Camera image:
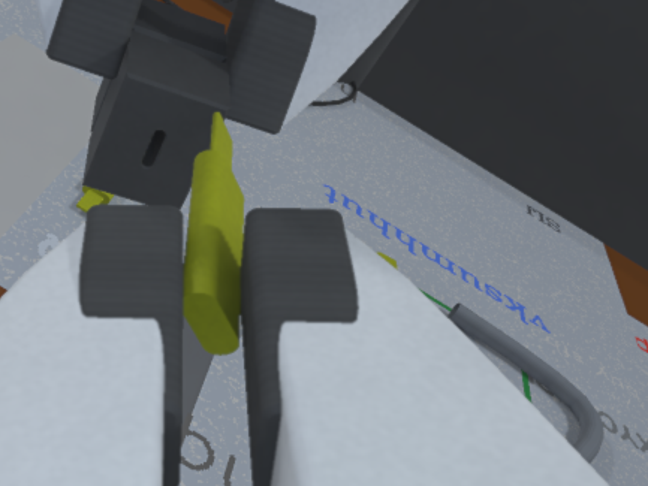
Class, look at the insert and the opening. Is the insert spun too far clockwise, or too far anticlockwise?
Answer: anticlockwise
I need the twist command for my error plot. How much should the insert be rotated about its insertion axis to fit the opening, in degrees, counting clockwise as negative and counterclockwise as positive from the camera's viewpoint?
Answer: -44°
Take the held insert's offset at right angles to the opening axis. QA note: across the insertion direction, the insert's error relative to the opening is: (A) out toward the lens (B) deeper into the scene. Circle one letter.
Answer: A
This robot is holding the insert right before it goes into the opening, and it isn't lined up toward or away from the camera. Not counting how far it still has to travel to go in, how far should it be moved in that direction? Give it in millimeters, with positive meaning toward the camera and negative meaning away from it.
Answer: -4.2 mm
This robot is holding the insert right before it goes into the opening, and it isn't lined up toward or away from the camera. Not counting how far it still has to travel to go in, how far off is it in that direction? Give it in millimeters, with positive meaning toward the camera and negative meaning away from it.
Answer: +4.2 mm
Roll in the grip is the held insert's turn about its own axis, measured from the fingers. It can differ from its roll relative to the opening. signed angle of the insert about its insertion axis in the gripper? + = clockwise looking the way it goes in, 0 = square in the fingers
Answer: -24°
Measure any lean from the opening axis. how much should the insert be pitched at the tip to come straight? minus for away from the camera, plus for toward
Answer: -3°
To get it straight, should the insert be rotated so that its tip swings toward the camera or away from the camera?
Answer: Away from the camera
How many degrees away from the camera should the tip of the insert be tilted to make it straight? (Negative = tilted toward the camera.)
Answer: 3°
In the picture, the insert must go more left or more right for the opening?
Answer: More left
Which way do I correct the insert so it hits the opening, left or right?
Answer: left
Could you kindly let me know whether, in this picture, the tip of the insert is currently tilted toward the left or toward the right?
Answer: The tip is tilted toward the right.
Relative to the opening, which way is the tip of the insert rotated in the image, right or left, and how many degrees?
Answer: Right, 4 degrees
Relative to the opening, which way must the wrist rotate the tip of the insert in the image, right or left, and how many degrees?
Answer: Left, 4 degrees
